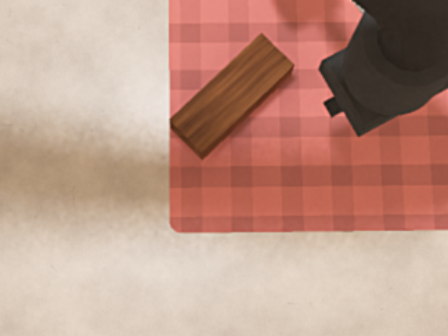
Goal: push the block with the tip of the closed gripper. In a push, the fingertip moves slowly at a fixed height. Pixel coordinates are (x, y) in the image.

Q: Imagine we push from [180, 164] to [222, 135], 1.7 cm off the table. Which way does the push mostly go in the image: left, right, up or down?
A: right

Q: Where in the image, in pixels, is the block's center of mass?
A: [231, 96]

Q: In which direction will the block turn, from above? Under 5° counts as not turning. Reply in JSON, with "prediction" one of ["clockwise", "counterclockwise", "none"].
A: {"prediction": "counterclockwise"}
